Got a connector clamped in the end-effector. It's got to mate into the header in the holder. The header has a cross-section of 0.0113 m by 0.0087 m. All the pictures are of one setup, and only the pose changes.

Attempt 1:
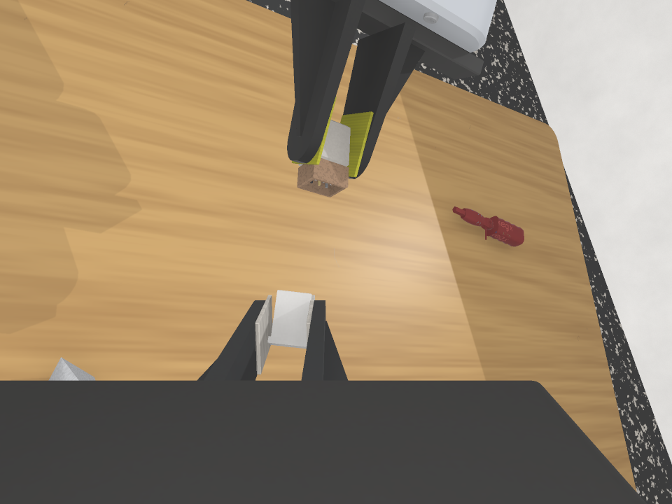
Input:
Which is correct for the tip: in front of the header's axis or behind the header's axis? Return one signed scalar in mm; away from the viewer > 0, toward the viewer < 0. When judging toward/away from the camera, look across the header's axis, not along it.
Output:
3.7
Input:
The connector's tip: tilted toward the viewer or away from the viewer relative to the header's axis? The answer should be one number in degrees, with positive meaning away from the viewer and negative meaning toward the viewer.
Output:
-1
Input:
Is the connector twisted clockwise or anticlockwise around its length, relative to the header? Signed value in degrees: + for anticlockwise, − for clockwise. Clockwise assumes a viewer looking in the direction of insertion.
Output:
28

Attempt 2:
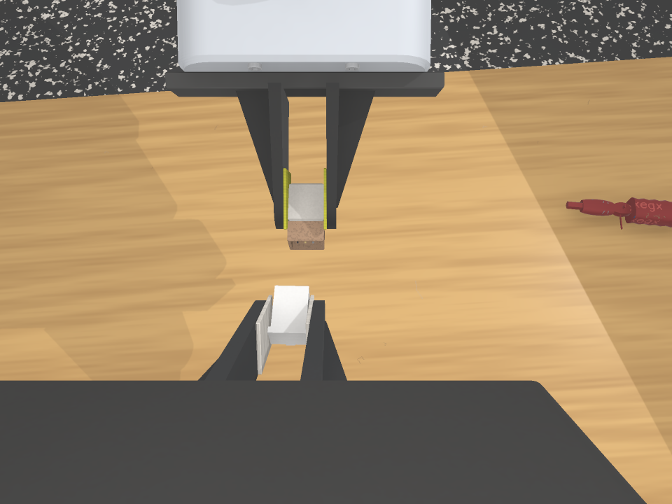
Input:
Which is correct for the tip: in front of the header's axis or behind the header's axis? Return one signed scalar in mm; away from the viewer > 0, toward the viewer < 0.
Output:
-18.0
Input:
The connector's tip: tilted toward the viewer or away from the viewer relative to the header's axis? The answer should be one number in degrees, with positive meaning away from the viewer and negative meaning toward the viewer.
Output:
14
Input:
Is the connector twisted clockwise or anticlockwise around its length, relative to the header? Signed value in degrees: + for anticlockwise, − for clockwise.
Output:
0

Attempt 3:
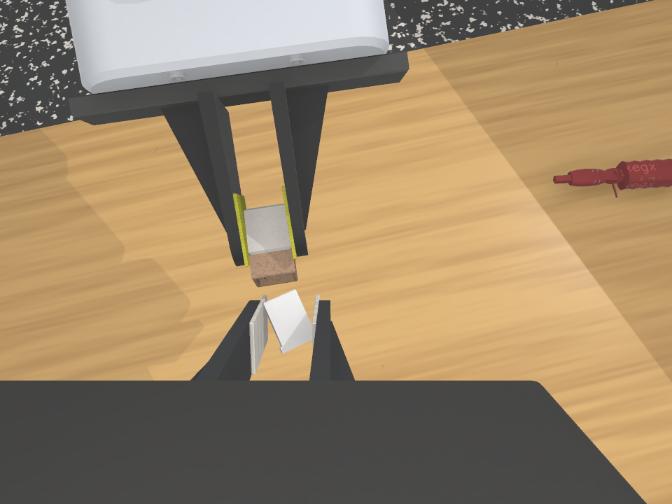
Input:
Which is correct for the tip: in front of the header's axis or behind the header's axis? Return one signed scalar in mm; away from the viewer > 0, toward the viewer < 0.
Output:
3.9
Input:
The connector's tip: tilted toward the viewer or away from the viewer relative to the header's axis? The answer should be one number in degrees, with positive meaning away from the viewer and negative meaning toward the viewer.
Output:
-9
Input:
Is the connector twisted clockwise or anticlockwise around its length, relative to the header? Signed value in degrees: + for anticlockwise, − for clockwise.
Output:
-7

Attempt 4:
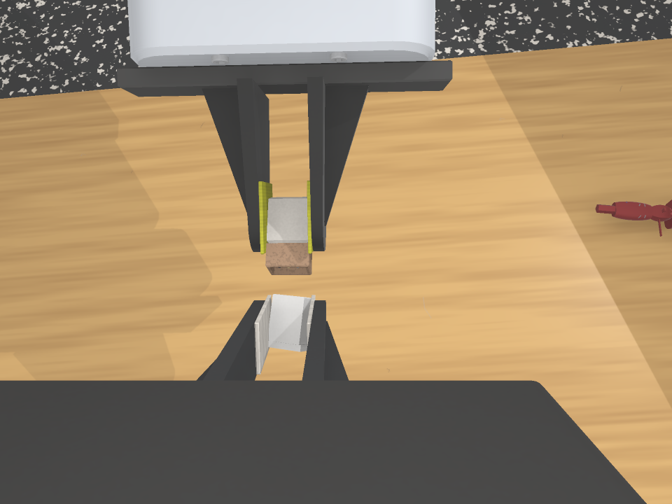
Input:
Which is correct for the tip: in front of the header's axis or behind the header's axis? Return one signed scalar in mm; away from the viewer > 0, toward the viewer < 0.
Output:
2.3
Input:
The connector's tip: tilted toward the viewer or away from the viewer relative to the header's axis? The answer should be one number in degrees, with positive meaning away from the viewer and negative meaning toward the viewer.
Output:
-12
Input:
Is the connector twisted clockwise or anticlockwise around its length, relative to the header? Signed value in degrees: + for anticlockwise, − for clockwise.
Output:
18

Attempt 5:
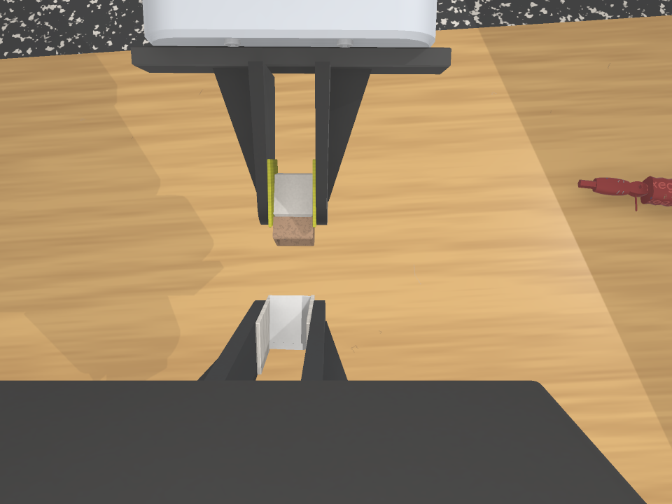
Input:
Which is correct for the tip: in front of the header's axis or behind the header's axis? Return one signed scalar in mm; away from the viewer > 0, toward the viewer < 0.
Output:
-8.3
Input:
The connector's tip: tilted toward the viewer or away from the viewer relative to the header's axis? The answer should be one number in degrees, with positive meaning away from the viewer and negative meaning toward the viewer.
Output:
-6
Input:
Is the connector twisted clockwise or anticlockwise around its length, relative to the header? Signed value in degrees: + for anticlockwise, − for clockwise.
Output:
18
